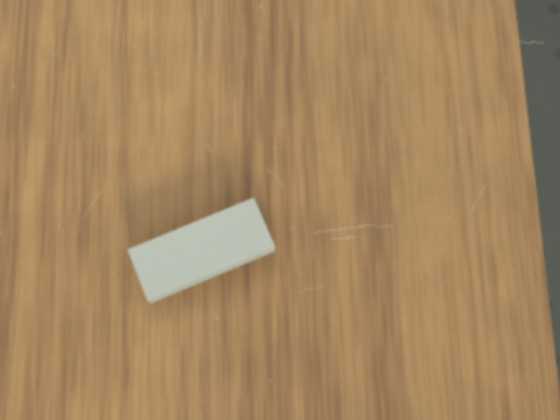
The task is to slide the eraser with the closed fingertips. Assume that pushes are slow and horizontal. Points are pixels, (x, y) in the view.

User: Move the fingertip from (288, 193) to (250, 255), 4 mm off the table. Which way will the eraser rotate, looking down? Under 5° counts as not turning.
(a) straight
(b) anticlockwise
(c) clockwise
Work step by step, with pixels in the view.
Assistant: In the view, it goes mostly down.
The center of mass is at (202, 250).
The push's line passes right of the center of mass.
Pushing down, right of the center of mass, turns it clockwise.
Answer: c
